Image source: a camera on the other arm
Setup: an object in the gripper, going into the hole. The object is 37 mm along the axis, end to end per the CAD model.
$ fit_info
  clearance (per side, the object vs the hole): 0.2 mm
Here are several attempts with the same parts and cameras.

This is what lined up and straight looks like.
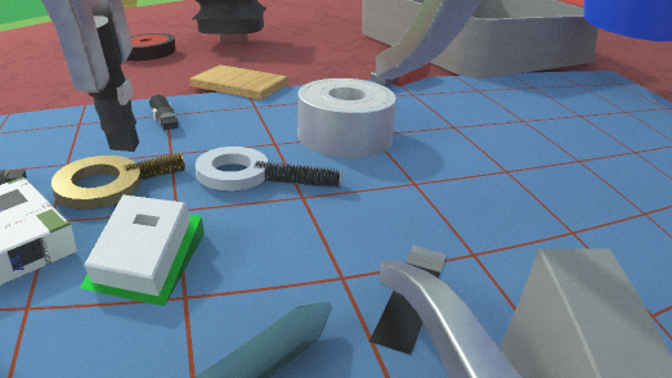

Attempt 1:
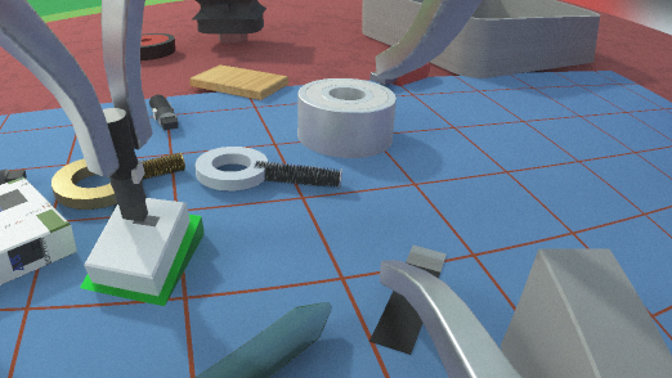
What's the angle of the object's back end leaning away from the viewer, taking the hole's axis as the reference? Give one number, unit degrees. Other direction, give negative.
3

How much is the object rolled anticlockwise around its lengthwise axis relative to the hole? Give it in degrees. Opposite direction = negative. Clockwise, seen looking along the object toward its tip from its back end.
1

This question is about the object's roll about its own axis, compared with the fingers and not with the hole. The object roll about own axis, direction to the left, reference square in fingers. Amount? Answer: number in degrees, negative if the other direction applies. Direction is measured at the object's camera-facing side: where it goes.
-19
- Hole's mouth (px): [146, 220]

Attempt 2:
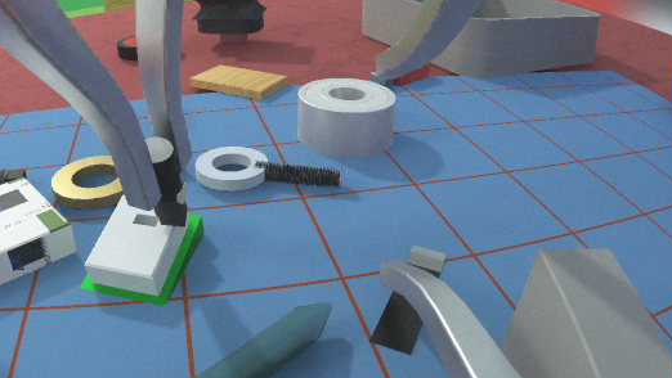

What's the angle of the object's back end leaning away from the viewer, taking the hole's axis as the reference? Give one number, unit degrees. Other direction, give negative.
-16

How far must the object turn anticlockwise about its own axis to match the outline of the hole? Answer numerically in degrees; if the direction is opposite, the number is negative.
-7

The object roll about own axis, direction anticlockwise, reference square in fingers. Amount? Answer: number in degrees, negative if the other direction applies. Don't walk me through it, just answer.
19
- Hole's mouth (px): [146, 220]

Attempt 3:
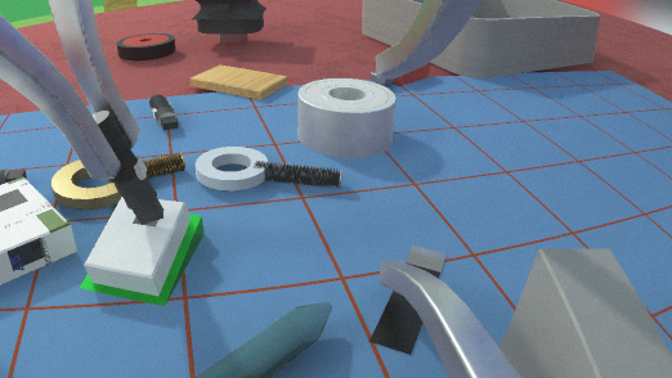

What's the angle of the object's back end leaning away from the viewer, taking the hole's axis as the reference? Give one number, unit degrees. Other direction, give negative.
9

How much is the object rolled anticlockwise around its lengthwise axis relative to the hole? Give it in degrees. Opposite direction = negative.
19

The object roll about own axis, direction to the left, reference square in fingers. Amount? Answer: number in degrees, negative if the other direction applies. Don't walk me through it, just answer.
-19
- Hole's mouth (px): [146, 220]

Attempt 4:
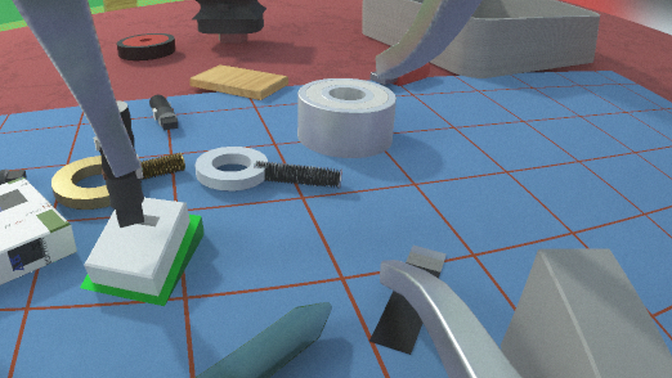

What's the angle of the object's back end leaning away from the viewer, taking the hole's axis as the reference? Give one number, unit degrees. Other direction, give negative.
5

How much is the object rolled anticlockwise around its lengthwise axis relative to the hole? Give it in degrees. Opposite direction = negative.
36

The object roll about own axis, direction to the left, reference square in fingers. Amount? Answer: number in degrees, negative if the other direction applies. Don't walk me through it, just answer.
1
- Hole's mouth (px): [146, 220]
